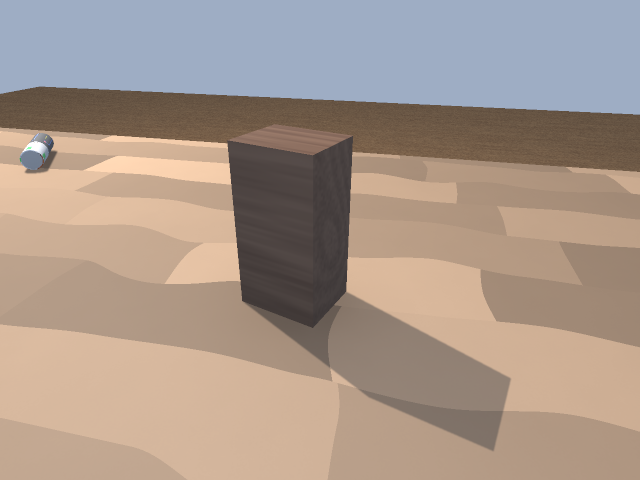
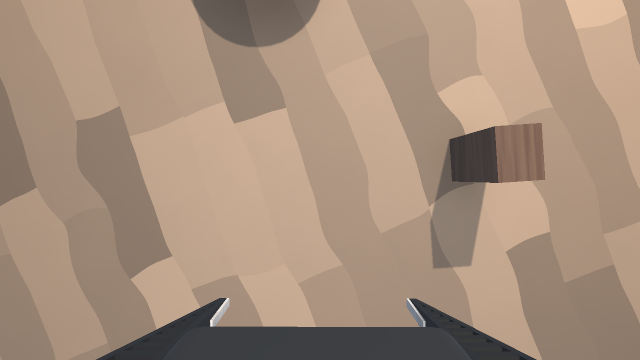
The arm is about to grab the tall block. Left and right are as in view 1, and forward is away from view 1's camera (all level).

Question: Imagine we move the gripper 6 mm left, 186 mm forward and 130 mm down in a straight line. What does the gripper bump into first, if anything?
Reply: The tall block
